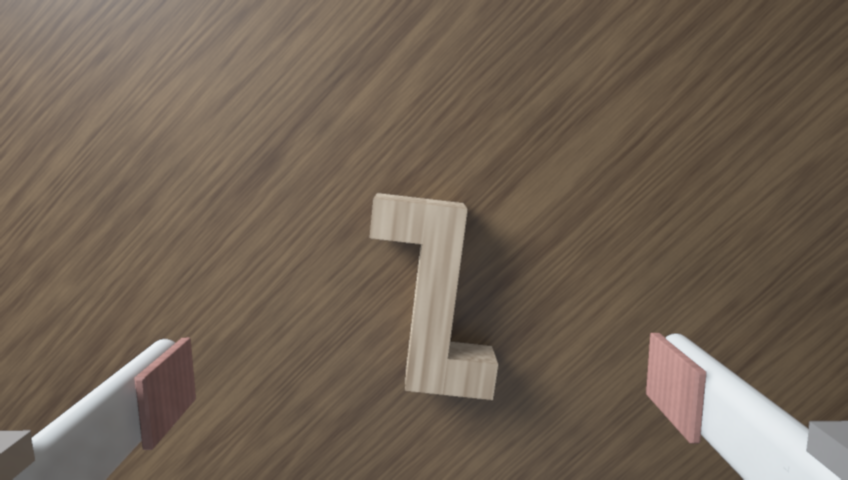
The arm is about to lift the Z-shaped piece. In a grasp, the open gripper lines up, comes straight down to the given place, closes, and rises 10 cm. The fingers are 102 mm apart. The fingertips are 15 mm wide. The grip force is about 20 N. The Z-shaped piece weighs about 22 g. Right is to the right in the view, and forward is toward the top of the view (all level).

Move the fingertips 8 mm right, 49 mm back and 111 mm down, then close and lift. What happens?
It's held firmly, and lifts cleanly.

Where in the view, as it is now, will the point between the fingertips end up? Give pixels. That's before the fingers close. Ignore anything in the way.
(439, 367)

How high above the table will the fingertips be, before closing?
2 mm
